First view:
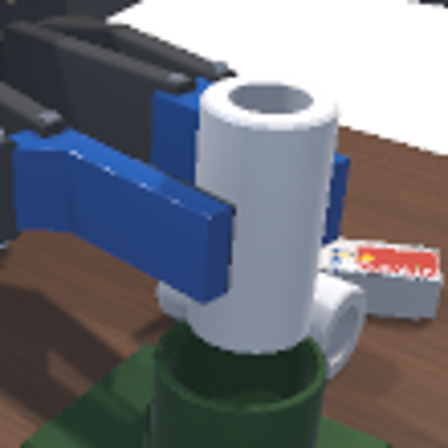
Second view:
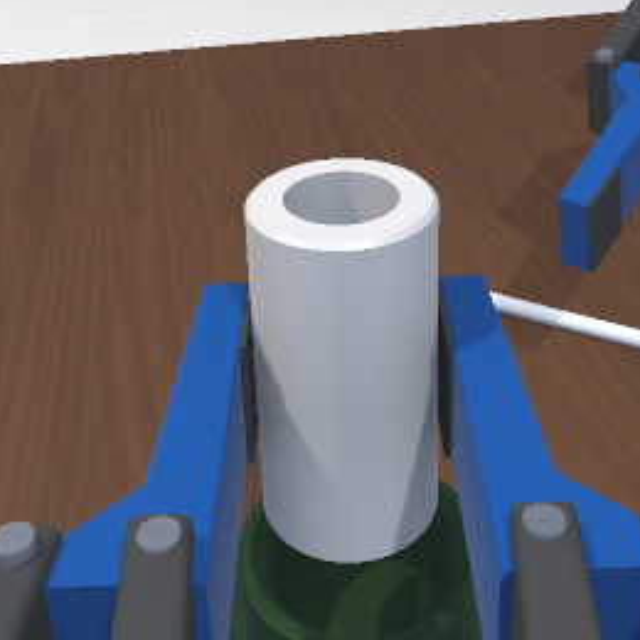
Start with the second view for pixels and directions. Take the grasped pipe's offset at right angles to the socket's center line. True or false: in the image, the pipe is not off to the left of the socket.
False

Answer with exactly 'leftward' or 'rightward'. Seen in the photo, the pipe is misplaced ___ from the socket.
leftward
